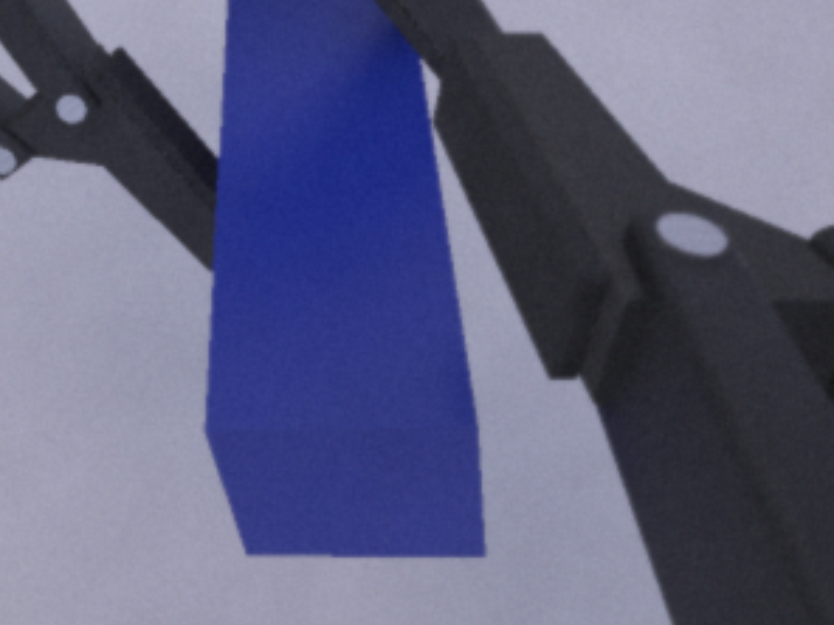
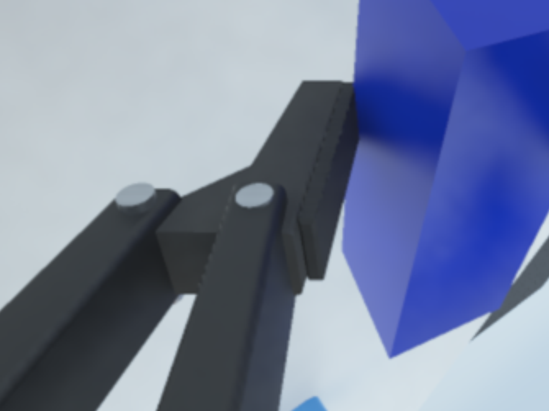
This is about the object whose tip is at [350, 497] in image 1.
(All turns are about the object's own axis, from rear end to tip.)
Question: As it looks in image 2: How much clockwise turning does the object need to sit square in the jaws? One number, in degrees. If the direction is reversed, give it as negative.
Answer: +29

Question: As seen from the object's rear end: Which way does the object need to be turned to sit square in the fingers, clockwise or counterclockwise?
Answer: Clockwise

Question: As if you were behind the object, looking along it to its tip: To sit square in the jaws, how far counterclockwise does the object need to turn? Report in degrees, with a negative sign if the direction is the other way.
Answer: -29

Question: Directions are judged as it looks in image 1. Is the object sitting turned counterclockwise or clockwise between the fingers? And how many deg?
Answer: Clockwise, 29 degrees
